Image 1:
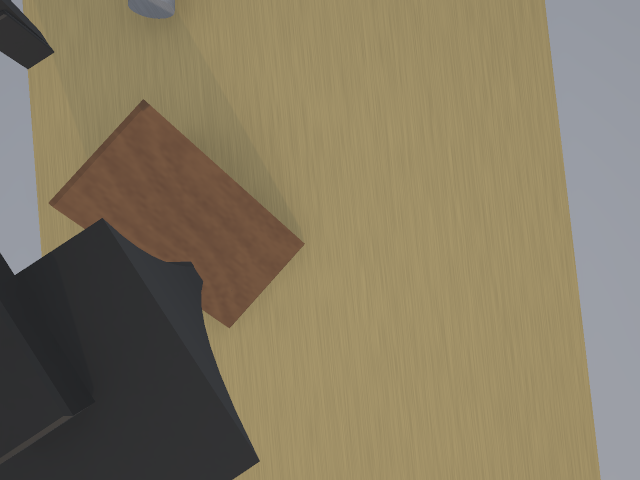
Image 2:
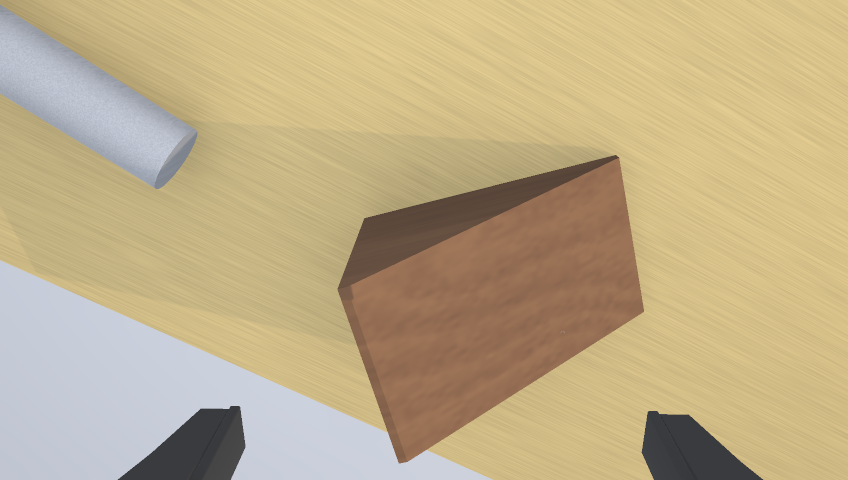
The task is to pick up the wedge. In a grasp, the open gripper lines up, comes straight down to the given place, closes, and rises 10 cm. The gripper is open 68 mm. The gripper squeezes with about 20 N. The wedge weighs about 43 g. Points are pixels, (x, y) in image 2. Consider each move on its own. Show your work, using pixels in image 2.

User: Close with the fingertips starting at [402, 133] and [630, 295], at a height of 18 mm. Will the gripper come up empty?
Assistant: Way in: clear.
The fingers overlap it by 8 mm from their tips.
They meet a corner or a slope.
That's too steep for friction to hold.
Answer: Yes.

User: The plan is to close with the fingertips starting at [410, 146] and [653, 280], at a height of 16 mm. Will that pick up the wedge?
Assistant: Way in: clear.
The fingers overlap it by 9 mm from their tips.
They meet a corner or a slope.
That's too steep for friction to hold.
Answer: No
